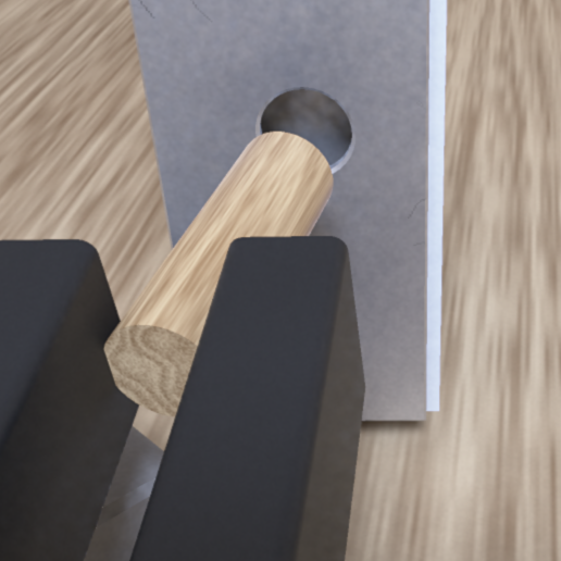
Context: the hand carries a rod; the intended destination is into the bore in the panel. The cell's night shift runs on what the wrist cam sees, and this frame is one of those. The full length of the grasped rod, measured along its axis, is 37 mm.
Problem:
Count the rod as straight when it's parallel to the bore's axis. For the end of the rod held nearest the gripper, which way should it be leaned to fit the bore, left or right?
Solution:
right
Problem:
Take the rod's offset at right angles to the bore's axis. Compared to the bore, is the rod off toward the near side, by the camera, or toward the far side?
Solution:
Toward the near side, 1.0 mm.
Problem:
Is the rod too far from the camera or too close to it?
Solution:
Too close to the camera, by 1.0 mm.
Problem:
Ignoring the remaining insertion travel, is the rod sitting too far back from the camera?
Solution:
No.
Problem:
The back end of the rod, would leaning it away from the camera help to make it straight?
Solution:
No
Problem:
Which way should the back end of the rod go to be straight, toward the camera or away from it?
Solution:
Toward the camera, by 6°.
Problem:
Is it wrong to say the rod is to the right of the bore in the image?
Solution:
Yes
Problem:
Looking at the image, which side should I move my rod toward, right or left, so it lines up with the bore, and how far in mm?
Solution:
Right, 1.2 mm
